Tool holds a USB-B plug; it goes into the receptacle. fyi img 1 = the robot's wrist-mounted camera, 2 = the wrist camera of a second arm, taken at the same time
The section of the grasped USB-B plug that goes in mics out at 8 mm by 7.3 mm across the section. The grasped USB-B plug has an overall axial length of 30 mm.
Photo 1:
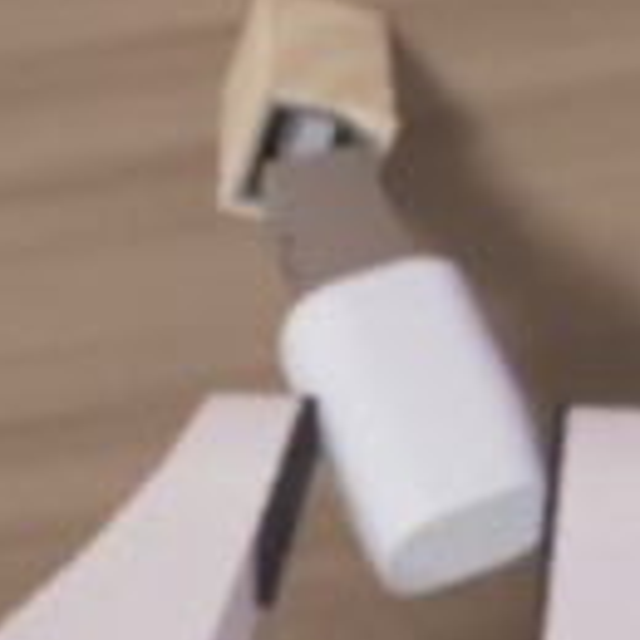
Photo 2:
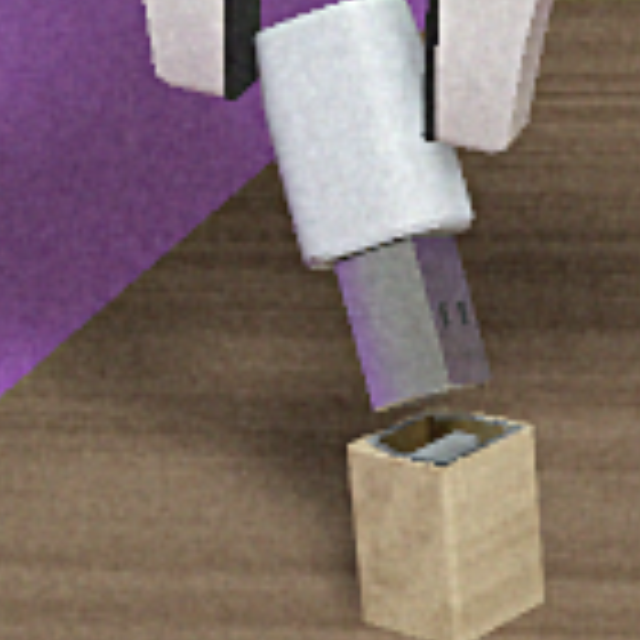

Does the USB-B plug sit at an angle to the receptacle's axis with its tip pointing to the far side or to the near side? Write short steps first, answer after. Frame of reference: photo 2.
If it were straight, the USB-B plug would be seen about 71° from end-on
It's seen about 93° from end-on
Its back end leans 93 - 71 = 22° to the far side, so its tip points to the near side
Answer: Near side

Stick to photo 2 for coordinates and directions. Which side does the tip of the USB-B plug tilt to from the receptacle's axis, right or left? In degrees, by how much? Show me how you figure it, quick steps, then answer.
Tip at [430, 397]
30 mm back along its center line: [330, 23]
If it were straight, that would be at [399, 13]
The difference has a component of 71.0 px left
At about 13.26 px/mm, that's 71.0 / 13.26 = 5.4 mm
Its back end leans asin(5.4 / 30) = 10° that way, so its tip points right
Answer: Right, 10°

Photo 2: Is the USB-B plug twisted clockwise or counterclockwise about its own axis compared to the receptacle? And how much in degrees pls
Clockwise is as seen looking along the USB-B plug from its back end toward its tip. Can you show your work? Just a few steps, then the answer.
Across its tip, its midline runs from [389, 409] to [472, 385]
Matched to the receptacle, that would run from [398, 408] to [464, 386]
So it's rolled about 19° counterclockwise
Answer: Counterclockwise, 19°
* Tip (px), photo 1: [311, 183]
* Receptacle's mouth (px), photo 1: [307, 163]
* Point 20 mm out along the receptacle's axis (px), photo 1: [313, 339]
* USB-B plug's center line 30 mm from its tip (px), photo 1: [471, 533]
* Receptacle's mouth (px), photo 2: [439, 436]
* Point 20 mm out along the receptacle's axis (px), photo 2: [419, 187]
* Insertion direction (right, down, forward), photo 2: [0.07, 0.93, 0.36]
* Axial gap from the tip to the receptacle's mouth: 3.5 mm
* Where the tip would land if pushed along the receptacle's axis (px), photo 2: [434, 439]
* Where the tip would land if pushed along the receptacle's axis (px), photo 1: [310, 155]
